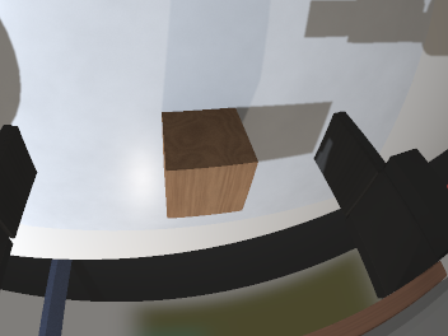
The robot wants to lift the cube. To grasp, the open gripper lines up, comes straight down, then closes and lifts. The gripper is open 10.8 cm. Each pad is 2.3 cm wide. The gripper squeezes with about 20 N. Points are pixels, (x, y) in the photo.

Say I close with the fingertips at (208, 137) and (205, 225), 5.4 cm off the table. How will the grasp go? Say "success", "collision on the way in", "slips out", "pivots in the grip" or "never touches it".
success
